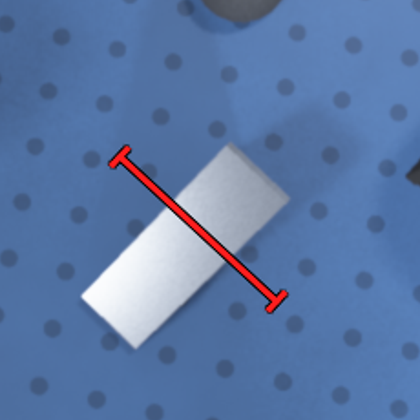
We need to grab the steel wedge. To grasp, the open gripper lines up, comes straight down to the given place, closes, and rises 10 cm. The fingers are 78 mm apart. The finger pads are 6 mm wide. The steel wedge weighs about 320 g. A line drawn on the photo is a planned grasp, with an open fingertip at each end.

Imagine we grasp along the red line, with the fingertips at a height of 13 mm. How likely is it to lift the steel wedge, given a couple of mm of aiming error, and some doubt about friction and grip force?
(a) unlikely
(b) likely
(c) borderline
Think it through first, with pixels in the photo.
Open fingertips: [119, 156] and [276, 301]
Way in: clear.
The fingers overlap it by 16 mm from their tips.
Width at the pads: 27 mm
Once gripped, the pads press on it head-on.
Weight: about 320 g
Center of mass: [196, 233], 2 mm horizontally from the middle of where it's gripped
The pads can hold that.
Answer: b
